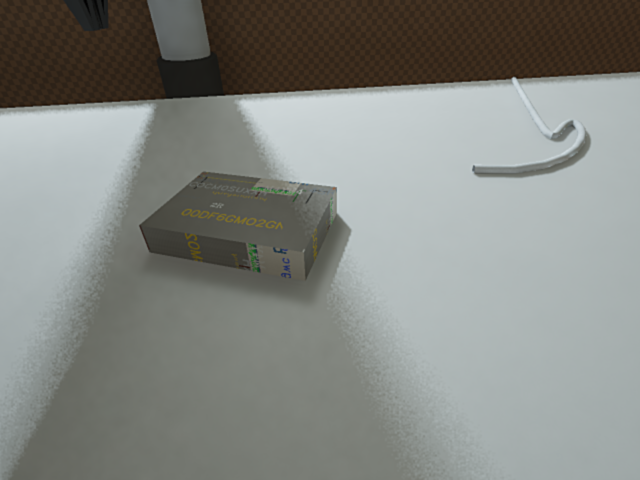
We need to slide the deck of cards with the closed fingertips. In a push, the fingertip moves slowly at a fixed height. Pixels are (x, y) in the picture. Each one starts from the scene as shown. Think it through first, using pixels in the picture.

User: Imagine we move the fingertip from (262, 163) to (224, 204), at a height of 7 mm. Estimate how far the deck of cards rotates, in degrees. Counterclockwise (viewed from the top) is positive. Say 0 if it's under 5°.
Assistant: Center of mass: (247, 218)
Looking along the push, its line passes 22 mm right of the center of mass.
Pushing on the right turns it counterclockwise.
Answer: 21

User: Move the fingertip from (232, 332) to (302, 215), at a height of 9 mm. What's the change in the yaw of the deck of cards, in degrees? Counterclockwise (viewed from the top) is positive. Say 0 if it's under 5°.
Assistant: Center of mass: (247, 218)
Looking along the push, its line passes 30 mm right of the center of mass.
Pushing on the right turns it counterclockwise.
Answer: 42
